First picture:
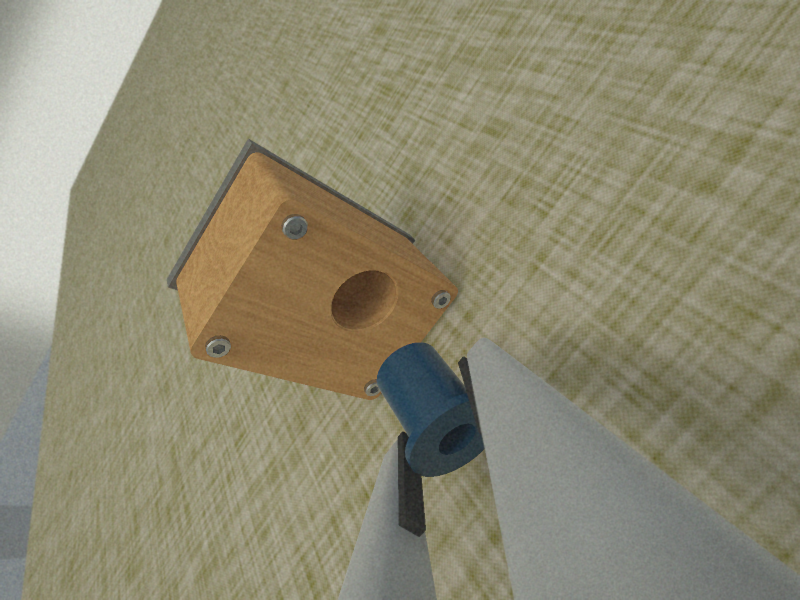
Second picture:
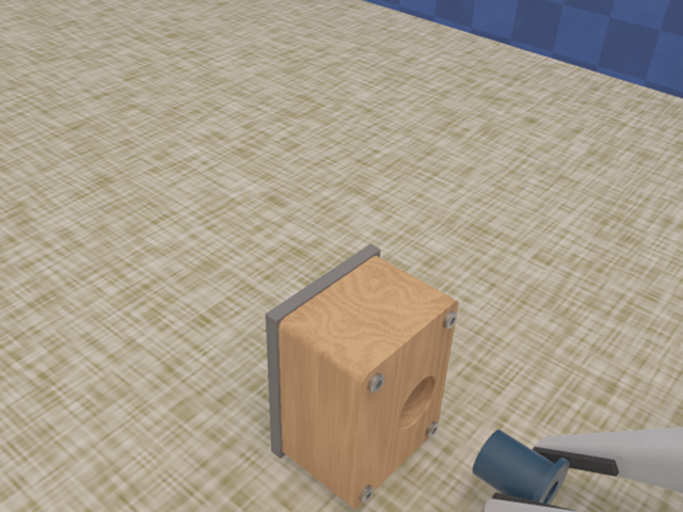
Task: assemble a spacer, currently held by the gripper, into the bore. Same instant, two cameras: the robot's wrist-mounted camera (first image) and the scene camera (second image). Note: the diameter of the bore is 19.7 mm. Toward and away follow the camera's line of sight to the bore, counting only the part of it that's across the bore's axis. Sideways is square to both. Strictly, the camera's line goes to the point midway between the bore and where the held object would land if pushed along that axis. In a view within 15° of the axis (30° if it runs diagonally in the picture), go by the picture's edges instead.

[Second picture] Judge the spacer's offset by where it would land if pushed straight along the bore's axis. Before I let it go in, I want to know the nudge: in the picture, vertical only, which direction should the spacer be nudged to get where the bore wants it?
Up
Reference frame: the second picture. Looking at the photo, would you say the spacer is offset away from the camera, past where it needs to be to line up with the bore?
No
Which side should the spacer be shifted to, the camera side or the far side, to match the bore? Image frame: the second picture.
The far side, 0.8 mm.
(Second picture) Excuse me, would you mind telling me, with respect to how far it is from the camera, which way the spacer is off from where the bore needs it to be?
Too near the camera
